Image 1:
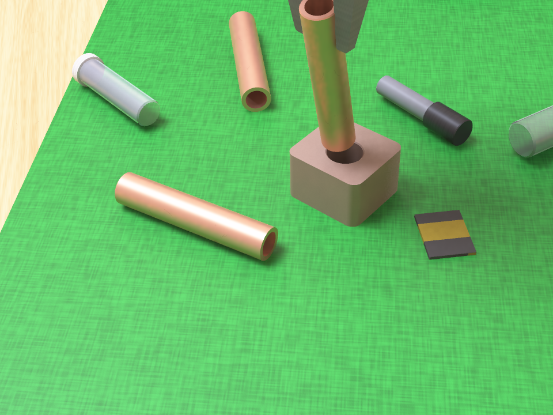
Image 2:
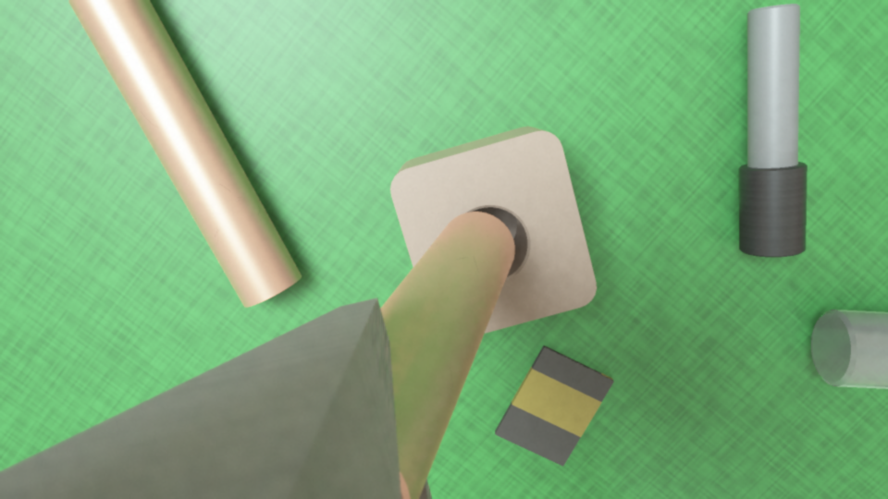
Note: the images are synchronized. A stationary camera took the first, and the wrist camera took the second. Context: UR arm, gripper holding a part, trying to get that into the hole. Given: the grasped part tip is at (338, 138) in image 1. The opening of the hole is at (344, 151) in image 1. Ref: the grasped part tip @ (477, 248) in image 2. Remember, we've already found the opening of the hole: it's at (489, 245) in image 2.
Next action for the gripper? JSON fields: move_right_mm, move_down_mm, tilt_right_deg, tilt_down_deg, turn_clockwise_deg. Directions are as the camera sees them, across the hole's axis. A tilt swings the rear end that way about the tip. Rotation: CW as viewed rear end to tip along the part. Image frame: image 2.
{"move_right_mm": 3.5, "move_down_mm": 1.3, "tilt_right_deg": 13, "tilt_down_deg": -6, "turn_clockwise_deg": 0}
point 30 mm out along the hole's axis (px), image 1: (346, 104)
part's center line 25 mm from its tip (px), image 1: (333, 105)
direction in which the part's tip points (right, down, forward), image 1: [0.15, 0.58, 0.80]
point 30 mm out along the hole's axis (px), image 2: (498, 276)
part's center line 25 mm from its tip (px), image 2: (454, 286)
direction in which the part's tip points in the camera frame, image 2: [0.22, -0.30, 0.93]
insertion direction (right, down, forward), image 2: [0.00, -0.21, 0.98]
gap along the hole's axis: 9.3 mm
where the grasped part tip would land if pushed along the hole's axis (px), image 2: (475, 240)
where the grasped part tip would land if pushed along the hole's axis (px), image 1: (337, 152)
